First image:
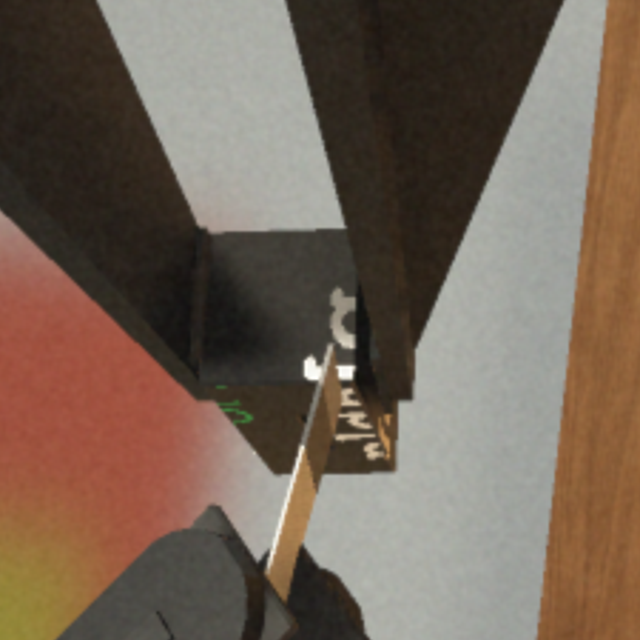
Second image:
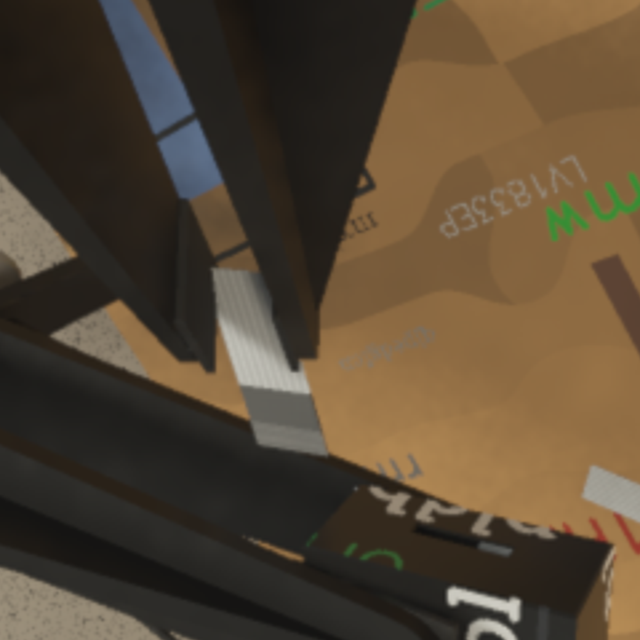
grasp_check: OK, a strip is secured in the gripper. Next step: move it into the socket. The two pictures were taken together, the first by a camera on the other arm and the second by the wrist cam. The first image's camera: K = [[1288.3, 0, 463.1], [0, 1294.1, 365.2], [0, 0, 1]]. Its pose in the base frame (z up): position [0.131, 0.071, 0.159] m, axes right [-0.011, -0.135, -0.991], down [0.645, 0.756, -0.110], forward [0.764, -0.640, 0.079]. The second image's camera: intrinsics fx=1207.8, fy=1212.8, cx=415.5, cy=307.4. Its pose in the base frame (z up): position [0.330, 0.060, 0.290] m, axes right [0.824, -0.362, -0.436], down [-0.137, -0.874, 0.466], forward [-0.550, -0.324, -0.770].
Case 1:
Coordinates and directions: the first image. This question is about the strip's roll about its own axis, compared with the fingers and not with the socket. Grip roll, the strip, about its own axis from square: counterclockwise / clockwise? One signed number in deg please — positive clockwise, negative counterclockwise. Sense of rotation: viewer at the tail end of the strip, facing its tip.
+29
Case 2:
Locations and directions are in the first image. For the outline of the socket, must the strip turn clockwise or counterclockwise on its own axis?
counterclockwise
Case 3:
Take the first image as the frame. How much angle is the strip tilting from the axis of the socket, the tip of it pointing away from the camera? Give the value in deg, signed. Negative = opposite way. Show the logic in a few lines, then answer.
If it were straight, the strip would be seen about 70° from end-on
It's seen about 65° from end-on
Its tail end leans 70 - 65 = 5° toward the camera, so its tip points away from the camera
Answer: +5
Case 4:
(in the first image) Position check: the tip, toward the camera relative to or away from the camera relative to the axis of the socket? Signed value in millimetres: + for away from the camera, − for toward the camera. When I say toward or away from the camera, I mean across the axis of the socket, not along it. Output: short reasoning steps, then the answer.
The first image: tip at (336,373), socket at (316,434)
The second image: tip at (293,449), socket at (461,539)
Let g be the gap along the axis, d the offset away from the first image's camera, and s the offset to the right in the first image
s ≈ 1.7 mm
In the first image it looks -5.7 mm out along the axis: 0.96 g + 0.29 d = -5.7
In the second image it looks -22.9 mm across the axis (right is positive): 0.85 d + 0.53 s = -22.9
Solving: g = 2.5 mm, d = -28.0 mm
Answer: -28.0
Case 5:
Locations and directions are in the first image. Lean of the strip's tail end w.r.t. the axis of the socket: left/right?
left
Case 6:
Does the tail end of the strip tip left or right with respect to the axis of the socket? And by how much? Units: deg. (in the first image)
left, 12°
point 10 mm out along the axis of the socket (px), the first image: (312,520)
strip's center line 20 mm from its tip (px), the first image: (279,576)
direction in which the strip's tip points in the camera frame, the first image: [0.20, -0.87, 0.45]
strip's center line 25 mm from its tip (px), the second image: (244,290)
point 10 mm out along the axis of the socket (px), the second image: (462,468)
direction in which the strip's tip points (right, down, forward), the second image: [0.20, 0.85, 0.49]
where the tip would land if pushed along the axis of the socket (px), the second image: (294,466)
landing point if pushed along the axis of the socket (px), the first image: (337,346)
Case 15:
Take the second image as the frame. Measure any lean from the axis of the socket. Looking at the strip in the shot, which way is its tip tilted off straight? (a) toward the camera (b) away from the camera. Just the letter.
b
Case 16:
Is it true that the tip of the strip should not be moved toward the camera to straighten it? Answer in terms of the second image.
No
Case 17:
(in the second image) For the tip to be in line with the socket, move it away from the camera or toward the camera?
toward
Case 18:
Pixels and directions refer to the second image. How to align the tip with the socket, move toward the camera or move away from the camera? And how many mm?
toward, 18.4 mm
